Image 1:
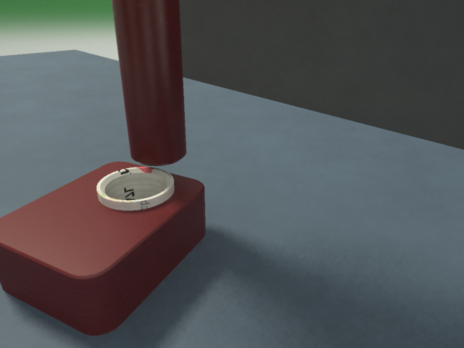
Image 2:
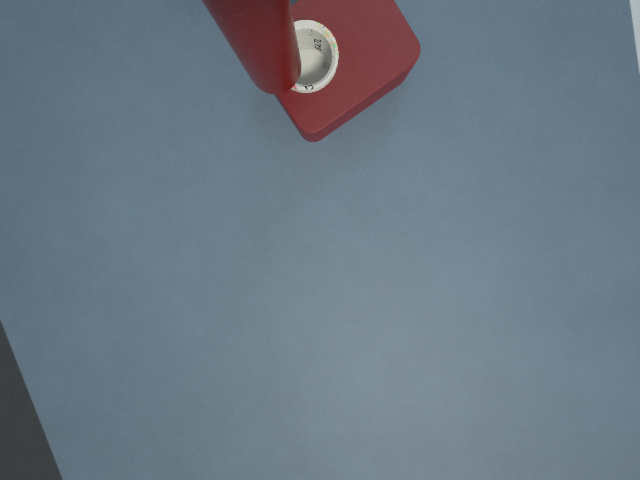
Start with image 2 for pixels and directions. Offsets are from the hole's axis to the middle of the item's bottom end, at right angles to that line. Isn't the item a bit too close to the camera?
Yes
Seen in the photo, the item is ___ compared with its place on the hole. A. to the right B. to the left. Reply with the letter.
B
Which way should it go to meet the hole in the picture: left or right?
Right
